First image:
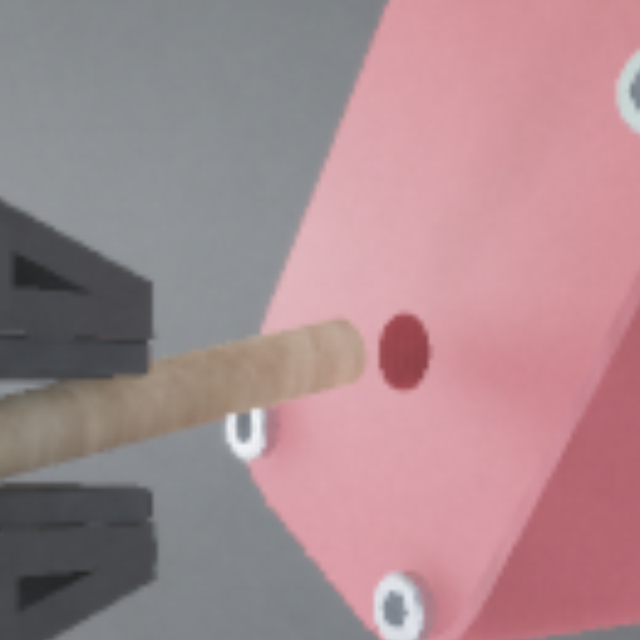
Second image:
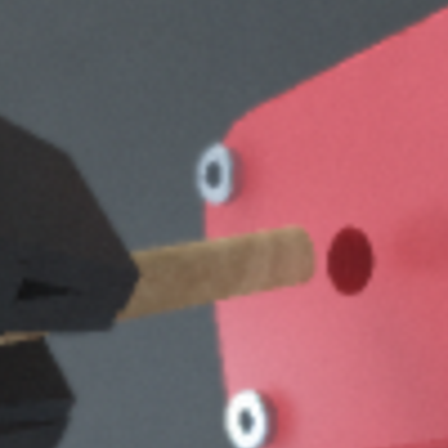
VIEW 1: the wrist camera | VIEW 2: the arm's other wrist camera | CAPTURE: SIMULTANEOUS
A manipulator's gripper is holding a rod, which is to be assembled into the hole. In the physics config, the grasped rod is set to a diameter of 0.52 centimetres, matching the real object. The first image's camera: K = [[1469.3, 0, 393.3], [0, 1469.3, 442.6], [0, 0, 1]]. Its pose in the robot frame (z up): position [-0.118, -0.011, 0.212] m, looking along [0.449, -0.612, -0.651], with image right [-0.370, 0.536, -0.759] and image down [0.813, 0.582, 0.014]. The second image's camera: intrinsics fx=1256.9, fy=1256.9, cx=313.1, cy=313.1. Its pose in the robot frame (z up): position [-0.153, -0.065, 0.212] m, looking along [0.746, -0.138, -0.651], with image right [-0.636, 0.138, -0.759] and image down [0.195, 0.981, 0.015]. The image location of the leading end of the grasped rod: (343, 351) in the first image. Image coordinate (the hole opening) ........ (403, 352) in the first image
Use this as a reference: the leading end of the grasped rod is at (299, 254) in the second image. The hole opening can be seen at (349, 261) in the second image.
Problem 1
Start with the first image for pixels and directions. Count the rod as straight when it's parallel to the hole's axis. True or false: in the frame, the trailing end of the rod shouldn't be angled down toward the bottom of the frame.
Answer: True

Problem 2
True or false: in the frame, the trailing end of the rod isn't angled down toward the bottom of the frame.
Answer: False

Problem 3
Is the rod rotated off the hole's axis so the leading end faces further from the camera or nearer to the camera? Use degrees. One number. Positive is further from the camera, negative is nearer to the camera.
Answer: 1
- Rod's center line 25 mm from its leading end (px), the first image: (58, 423)
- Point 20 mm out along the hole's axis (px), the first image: (187, 345)
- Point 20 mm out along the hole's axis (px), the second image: (163, 258)
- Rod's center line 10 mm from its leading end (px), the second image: (199, 273)
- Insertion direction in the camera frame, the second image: [0.76, -0.01, 0.65]
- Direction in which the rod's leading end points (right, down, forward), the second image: [0.83, -0.18, 0.53]
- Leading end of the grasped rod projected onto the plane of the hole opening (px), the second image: (345, 255)
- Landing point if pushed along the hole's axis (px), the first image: (396, 352)
